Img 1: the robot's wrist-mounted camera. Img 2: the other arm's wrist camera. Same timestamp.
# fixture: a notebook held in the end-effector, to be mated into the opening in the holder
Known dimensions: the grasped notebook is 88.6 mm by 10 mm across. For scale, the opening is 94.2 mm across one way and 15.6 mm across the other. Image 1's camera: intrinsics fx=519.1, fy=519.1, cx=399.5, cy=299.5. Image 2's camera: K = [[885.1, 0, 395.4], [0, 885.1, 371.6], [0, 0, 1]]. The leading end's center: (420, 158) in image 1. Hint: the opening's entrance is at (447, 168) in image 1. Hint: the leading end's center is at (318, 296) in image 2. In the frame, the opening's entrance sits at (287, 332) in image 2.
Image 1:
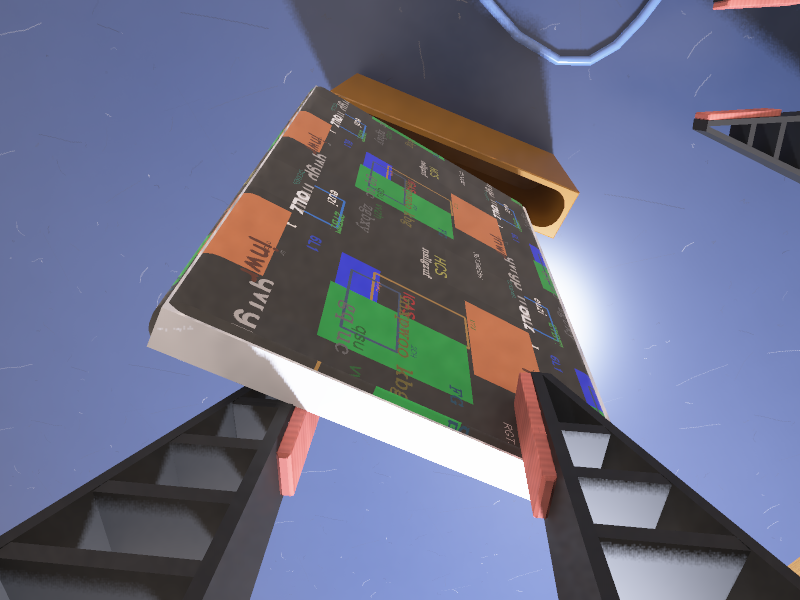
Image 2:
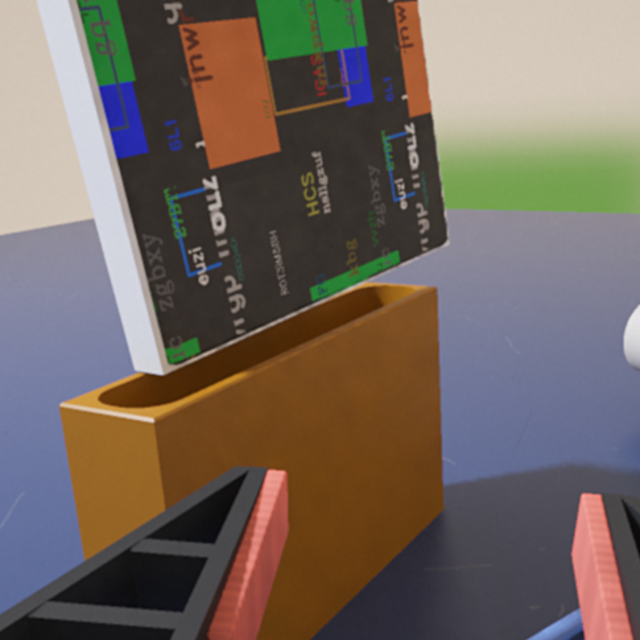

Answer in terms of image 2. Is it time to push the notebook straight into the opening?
Not yet. Tilt the notebook's rear end 6° to the right and 2° away from the viewer, pivoting on its leading end. Roll it 10° anticlockwise, as seen from its rear end. Shift the notebook 7.0 mm to the left and 8.5 mm toward the viewer. Then guide it straight in.
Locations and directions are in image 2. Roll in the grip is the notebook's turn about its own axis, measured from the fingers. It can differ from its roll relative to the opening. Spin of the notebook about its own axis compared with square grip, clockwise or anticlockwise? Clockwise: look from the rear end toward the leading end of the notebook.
clockwise
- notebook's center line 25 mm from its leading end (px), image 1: (420, 185)
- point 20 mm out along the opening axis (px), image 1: (446, 184)
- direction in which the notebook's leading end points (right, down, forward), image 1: [0.03, -0.57, 0.82]
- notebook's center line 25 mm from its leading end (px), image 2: (296, 176)
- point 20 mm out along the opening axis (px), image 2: (278, 233)
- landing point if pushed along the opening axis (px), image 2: (320, 320)
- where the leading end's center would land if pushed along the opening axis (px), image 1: (420, 155)
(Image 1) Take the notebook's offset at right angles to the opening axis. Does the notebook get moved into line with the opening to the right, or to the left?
right
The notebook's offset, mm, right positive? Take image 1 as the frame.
-9.9 mm
